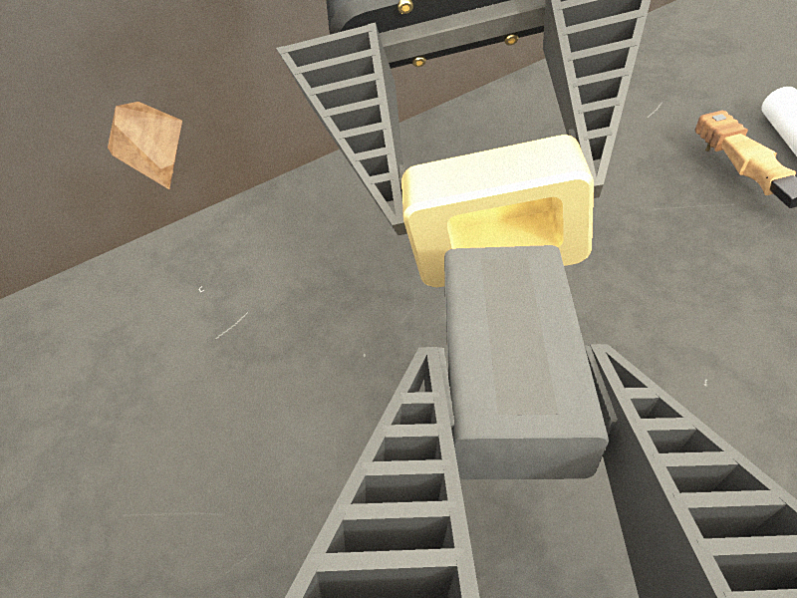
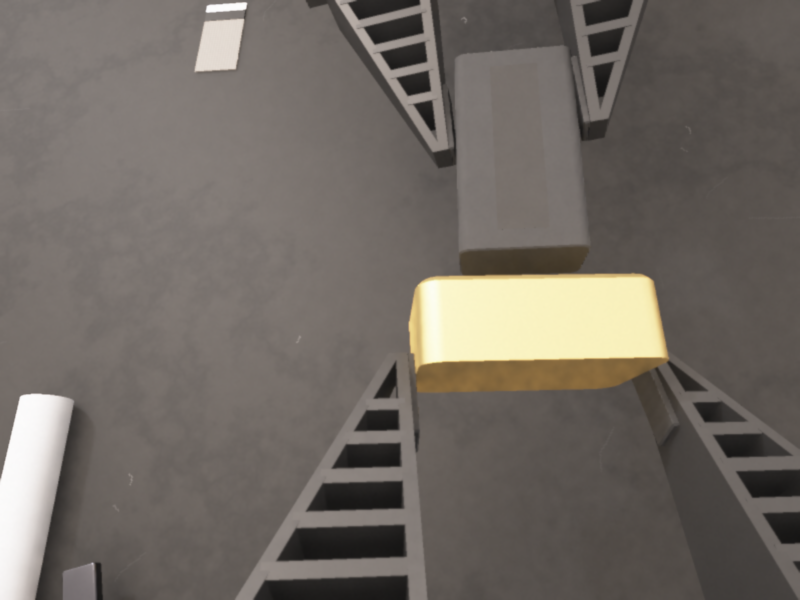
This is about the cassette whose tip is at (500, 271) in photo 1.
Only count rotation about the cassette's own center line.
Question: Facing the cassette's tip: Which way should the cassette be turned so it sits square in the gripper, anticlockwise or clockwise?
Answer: Anticlockwise
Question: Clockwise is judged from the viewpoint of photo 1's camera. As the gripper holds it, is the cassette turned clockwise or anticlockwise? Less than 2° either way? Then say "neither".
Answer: Anticlockwise
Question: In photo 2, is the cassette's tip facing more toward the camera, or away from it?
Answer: Toward
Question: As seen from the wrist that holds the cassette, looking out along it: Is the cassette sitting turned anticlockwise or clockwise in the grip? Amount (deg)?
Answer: Anticlockwise, 6°
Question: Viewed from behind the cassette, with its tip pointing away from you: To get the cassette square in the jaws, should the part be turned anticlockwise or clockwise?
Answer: Clockwise
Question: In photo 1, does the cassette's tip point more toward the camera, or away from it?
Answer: Away
